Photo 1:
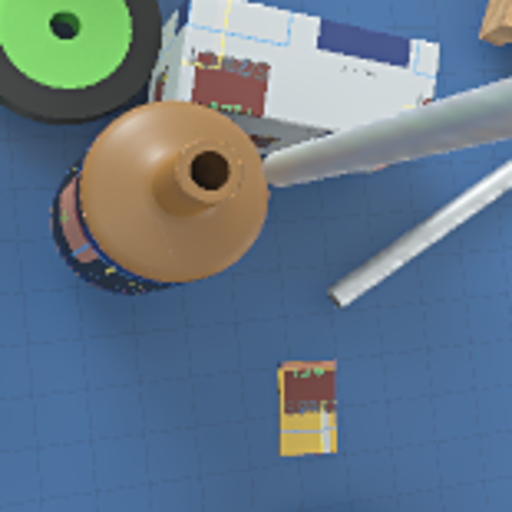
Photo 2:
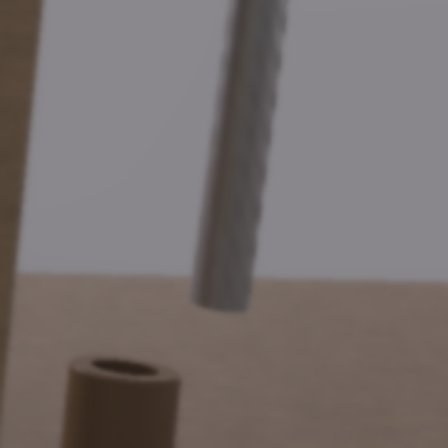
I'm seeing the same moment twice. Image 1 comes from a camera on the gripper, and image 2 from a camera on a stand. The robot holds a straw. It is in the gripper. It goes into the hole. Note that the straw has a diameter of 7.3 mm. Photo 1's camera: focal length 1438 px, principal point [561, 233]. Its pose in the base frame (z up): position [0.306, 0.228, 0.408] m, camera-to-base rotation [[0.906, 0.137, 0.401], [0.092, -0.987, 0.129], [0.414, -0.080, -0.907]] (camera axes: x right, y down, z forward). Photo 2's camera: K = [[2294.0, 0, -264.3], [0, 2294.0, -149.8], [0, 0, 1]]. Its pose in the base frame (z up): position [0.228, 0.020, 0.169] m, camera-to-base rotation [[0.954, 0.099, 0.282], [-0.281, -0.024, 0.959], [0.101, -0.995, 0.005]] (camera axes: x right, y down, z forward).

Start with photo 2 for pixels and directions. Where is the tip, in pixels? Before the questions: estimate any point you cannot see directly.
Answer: [218, 304]
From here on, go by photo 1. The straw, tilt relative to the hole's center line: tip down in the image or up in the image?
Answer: up
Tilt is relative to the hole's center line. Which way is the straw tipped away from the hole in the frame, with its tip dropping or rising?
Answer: rising
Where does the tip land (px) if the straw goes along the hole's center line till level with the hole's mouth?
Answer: [271, 173]
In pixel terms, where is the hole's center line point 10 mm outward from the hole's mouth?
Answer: [219, 164]
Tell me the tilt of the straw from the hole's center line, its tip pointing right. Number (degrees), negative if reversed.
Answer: 0
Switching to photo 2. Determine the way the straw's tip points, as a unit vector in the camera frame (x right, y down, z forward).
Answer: [-0.12, 0.99, 0.05]
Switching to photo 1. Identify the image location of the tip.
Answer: [280, 168]
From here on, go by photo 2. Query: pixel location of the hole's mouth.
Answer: [125, 367]
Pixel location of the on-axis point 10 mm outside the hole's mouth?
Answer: [133, 285]
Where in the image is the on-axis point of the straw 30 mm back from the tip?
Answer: [250, 64]
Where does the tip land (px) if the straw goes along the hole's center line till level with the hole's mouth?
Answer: [212, 368]
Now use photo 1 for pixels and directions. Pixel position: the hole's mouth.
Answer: [210, 170]
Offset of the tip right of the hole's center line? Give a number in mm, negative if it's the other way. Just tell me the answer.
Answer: +12.6
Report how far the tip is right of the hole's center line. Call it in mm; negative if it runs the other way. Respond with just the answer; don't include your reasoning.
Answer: +12.6
